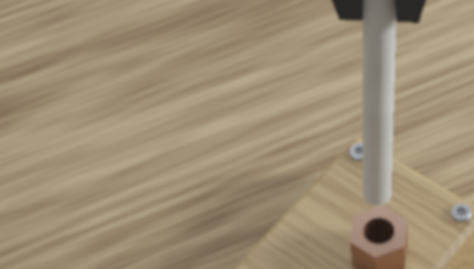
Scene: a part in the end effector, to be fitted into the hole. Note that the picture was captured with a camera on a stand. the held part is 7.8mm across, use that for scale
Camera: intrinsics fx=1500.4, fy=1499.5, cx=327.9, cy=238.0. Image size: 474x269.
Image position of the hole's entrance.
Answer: (378, 230)
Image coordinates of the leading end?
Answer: (376, 194)
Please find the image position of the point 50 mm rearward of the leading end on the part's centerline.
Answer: (378, 81)
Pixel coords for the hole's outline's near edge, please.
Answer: (379, 244)
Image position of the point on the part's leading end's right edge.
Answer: (390, 193)
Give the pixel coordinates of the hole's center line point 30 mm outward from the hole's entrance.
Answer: (376, 169)
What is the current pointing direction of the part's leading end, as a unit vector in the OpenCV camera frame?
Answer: [0.02, 0.53, 0.85]
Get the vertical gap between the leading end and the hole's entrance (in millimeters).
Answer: 10 mm
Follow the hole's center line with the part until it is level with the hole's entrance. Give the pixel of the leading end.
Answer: (377, 214)
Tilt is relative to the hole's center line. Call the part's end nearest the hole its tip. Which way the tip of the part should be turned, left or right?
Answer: It should be turned to the right.
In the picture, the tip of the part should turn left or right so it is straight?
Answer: right
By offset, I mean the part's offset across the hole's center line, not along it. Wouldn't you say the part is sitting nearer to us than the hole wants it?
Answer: No
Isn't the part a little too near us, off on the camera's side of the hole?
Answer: No
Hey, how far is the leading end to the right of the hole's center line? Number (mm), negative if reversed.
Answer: 0
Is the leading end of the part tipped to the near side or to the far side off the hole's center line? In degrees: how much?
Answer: 0°
